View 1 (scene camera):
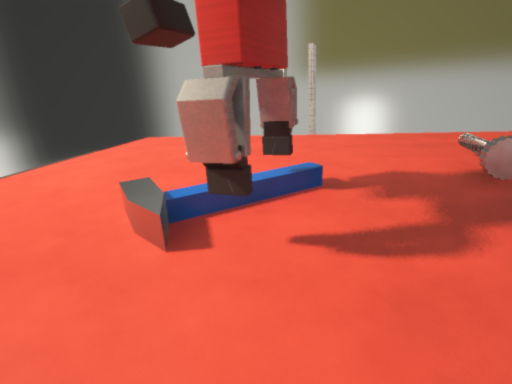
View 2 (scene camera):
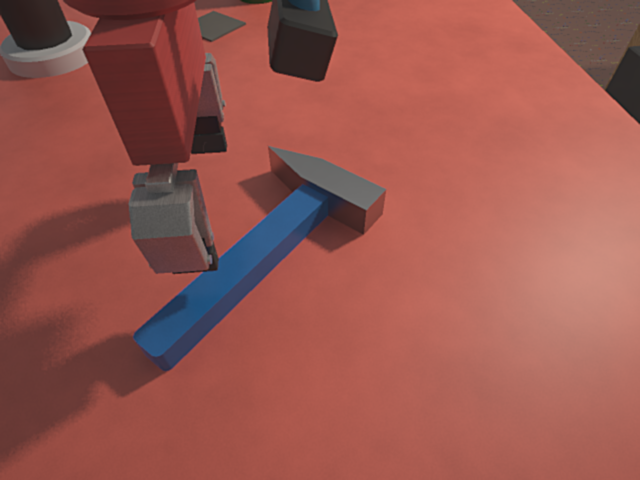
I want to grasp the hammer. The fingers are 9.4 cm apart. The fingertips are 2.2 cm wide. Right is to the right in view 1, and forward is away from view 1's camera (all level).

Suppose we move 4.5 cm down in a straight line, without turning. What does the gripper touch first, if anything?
The hammer
